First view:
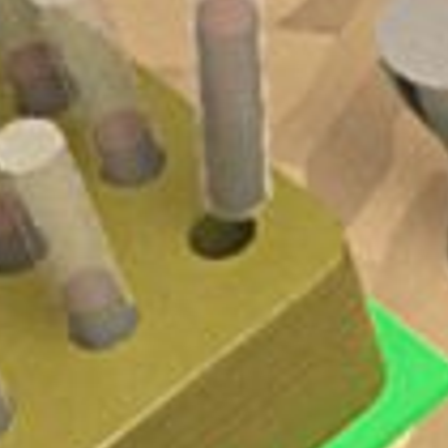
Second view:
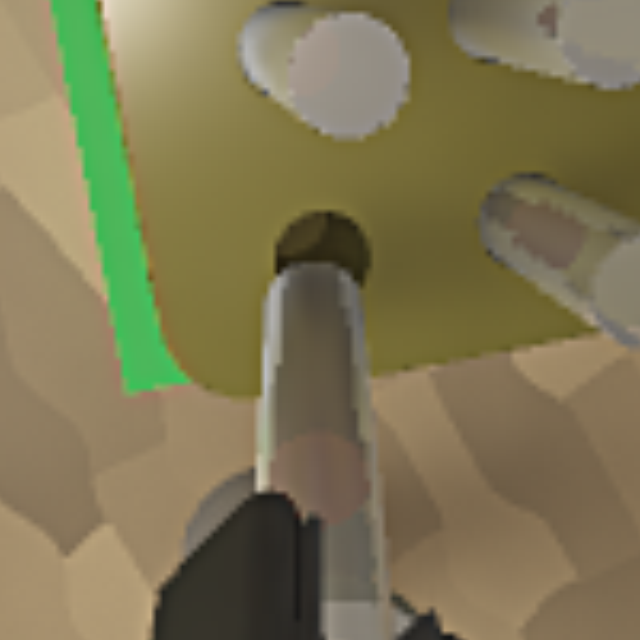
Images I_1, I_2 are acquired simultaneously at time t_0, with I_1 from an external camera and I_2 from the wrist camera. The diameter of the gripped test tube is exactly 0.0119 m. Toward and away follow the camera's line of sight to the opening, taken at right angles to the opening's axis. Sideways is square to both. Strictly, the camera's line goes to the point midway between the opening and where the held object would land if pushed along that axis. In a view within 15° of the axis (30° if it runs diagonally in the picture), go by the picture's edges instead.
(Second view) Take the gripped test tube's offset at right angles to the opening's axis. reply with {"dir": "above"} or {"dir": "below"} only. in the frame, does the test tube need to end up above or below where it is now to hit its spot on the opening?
{"dir": "above"}
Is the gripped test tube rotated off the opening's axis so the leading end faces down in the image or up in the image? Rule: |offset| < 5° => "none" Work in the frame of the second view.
Up
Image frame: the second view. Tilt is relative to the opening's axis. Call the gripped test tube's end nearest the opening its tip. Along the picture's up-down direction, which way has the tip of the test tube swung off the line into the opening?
Upward
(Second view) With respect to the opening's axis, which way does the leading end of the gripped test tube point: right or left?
Right
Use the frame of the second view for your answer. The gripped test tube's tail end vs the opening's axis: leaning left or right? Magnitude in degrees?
7° left
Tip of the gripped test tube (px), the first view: (236, 197)
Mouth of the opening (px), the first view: (222, 233)
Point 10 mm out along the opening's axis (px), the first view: (209, 200)
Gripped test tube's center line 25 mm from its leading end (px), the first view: (231, 112)
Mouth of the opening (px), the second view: (322, 259)
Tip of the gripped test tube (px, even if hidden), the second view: (314, 305)
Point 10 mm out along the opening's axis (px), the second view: (333, 272)
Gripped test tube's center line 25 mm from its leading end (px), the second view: (315, 378)
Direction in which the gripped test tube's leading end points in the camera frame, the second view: [0.02, -0.37, 0.93]
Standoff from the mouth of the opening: 9.5 mm
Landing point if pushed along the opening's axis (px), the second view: (304, 291)
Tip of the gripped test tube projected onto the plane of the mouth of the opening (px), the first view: (248, 229)
